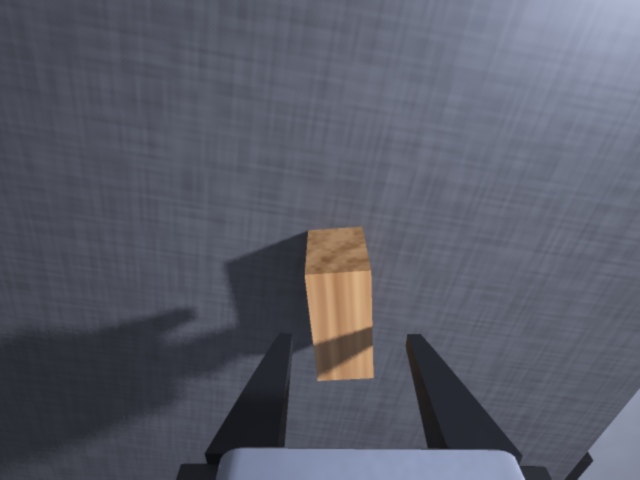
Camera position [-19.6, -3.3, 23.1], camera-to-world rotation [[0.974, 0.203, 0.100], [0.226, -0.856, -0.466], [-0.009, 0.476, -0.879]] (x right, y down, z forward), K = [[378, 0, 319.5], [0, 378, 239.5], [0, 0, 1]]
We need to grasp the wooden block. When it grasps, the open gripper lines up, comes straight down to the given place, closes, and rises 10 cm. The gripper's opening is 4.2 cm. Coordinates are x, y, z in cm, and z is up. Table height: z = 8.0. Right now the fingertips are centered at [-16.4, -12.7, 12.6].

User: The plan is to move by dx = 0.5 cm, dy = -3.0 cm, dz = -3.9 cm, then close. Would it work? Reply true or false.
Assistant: true

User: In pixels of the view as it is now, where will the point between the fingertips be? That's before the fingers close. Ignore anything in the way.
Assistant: [339, 330]

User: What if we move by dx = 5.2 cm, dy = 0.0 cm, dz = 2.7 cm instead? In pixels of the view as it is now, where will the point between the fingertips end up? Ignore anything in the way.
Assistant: [511, 428]

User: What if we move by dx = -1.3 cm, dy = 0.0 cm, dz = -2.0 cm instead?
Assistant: [317, 300]

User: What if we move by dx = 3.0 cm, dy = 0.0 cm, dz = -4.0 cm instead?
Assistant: [406, 291]
